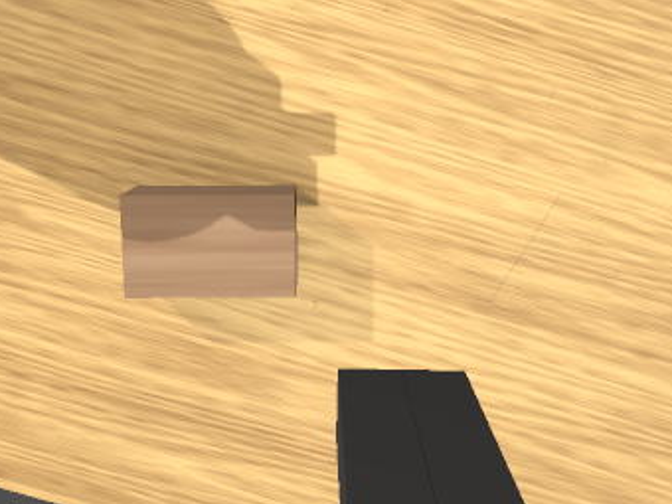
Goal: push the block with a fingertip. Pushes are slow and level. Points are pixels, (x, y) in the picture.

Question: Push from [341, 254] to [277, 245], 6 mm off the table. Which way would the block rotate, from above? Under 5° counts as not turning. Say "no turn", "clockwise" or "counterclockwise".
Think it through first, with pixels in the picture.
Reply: In the picture, it goes mostly left.
The center of mass is at [213, 239].
The push's line passes through the center of mass.
Pushing left, through the center of mass, slides it with almost no turn.
Answer: no turn
